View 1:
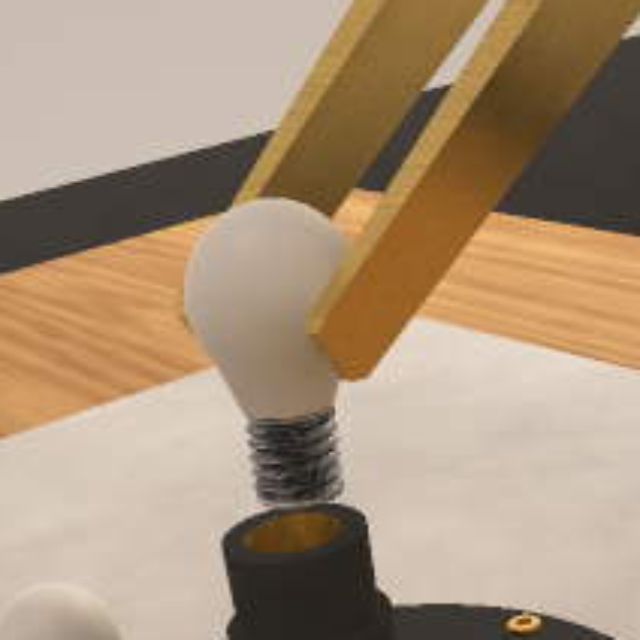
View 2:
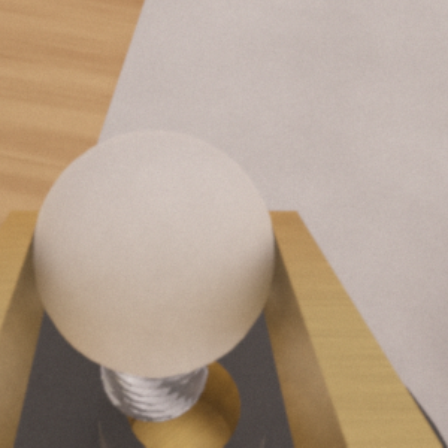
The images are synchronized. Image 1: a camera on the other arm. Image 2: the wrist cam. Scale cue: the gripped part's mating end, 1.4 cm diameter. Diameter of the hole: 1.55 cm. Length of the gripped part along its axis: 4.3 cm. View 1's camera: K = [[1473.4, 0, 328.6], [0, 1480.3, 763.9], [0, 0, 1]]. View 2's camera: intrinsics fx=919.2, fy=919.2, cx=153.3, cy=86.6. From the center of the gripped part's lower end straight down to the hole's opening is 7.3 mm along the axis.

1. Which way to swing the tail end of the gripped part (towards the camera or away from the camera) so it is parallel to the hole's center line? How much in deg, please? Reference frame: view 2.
Away, 3°

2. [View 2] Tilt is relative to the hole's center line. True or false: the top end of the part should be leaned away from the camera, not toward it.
True

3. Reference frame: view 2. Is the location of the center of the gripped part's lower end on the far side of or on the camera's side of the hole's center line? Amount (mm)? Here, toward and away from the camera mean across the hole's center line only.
Far side, 1 mm

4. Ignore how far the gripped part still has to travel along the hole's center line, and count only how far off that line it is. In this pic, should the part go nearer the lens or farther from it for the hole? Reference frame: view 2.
Nearer

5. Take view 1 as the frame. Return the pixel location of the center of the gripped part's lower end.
(300, 494)

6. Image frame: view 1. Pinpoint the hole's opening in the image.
(293, 532)

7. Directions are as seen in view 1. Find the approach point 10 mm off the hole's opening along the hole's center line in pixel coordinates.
(283, 472)

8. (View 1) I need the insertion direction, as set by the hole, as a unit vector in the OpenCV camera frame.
[0.15, 0.84, 0.52]

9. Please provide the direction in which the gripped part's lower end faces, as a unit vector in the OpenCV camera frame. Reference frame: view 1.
[0.12, 0.86, 0.50]

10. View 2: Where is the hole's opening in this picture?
(183, 403)

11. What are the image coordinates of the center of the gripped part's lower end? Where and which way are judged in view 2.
(153, 372)

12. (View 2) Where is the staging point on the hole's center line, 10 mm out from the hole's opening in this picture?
(185, 368)

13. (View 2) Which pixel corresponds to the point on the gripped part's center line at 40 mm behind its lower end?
(153, 195)

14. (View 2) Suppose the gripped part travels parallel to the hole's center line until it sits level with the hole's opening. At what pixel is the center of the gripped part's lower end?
(153, 398)

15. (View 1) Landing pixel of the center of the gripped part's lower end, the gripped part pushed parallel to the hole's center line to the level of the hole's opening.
(307, 538)
